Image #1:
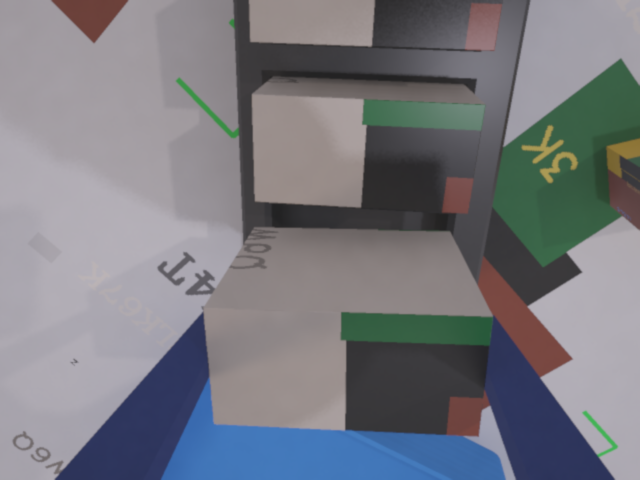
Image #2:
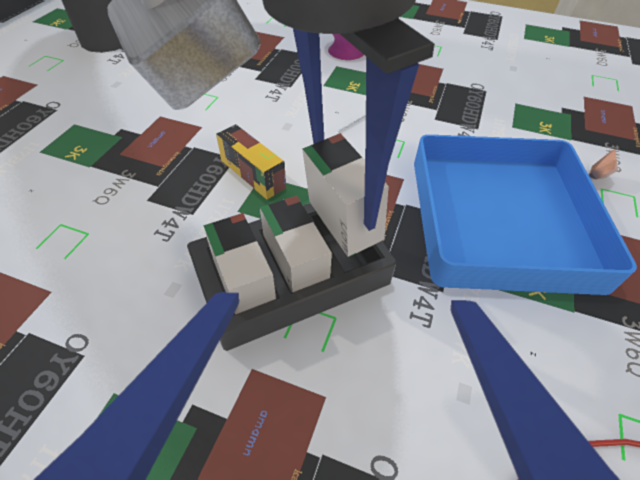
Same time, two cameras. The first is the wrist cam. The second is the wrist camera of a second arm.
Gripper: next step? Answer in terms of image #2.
Swing the grasped workpiece's back end 5 deg to the right and 3 deg away from the viewer, pivoting on its leading end. Turn it 2 deg clockwise, as seen from its back end. Move the grasped workpiece 1 mm to the right and 2 mm away from the viewer. Then guide it straight in.
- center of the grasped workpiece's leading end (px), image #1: x=350, y=273
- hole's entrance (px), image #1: x=356, y=251
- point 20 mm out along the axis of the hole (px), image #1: x=354, y=281
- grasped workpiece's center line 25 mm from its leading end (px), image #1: x=347, y=312
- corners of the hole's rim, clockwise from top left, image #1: x=270, y=205, x=449, y=216, x=437, y=294, x=271, y=283
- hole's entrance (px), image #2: x=344, y=234
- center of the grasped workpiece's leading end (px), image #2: x=345, y=220
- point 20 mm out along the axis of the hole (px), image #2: x=346, y=216
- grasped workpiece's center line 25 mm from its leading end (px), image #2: x=344, y=196
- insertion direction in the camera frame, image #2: [-0.02, 0.63, 0.78]
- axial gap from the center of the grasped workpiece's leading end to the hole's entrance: 19 mm
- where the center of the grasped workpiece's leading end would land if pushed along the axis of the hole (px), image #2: x=343, y=237
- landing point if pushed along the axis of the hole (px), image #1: x=351, y=246
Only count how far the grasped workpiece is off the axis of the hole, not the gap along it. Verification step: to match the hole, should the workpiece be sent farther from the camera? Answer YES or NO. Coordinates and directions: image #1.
YES
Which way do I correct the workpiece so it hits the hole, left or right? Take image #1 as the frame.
right
